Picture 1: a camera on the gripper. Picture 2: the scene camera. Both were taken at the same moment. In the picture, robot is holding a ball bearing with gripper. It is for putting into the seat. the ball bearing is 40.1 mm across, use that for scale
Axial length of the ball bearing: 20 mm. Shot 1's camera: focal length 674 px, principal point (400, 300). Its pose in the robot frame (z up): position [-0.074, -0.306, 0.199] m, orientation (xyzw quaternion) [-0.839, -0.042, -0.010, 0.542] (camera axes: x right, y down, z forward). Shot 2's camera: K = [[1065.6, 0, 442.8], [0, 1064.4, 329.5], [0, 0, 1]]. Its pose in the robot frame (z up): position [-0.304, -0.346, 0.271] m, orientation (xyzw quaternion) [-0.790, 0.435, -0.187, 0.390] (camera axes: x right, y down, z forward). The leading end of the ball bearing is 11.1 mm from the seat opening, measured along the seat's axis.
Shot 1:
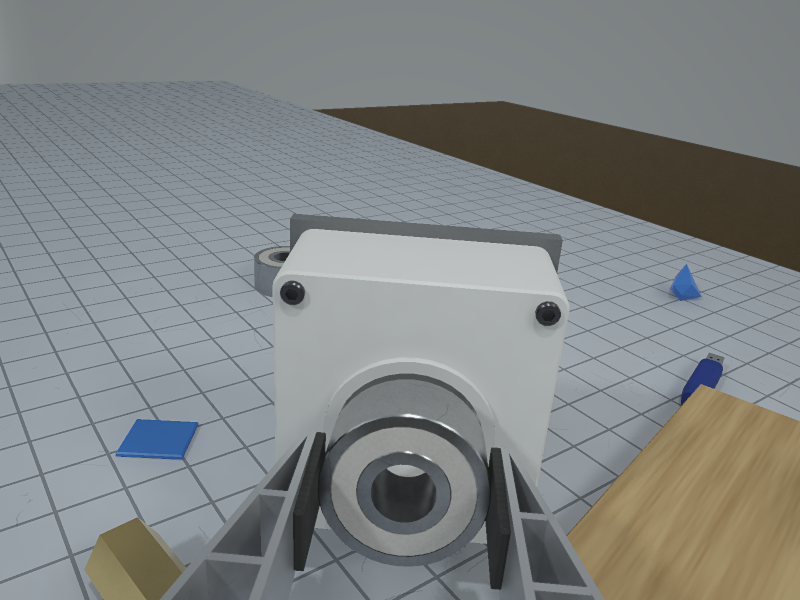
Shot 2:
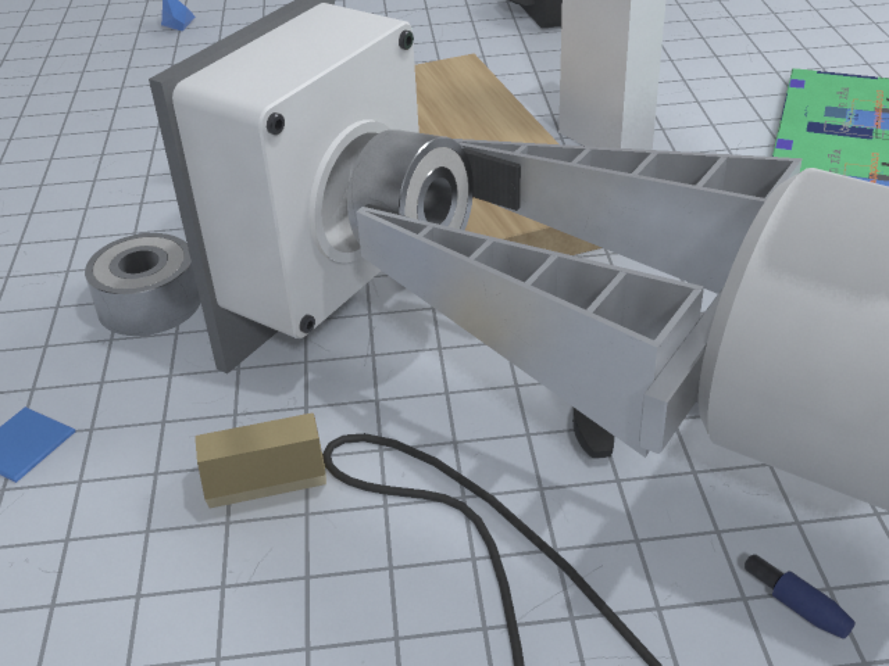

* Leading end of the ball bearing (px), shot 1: (407, 451)
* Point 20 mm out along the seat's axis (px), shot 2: (411, 209)
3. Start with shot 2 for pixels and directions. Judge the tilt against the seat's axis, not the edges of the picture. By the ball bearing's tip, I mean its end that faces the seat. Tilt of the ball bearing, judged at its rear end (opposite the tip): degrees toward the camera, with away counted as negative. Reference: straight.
5°
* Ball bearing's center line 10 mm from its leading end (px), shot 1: (405, 471)
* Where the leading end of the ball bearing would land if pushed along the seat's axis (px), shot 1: (409, 426)
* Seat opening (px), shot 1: (408, 437)
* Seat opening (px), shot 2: (360, 193)
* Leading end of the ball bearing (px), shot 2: (387, 192)
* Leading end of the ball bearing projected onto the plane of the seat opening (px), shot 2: (359, 183)
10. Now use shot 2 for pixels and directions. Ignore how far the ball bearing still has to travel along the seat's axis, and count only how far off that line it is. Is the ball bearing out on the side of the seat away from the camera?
No
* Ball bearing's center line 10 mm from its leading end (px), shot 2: (412, 197)
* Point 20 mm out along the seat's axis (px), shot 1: (404, 485)
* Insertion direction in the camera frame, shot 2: [-0.83, -0.32, 0.45]
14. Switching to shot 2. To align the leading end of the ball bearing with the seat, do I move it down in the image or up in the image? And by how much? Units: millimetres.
2.9 mm down
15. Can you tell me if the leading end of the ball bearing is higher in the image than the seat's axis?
Yes
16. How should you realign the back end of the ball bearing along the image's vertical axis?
Tilt it down
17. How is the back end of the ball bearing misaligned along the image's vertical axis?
Tilted up
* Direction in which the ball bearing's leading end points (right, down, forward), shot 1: [0.06, -0.29, 0.96]
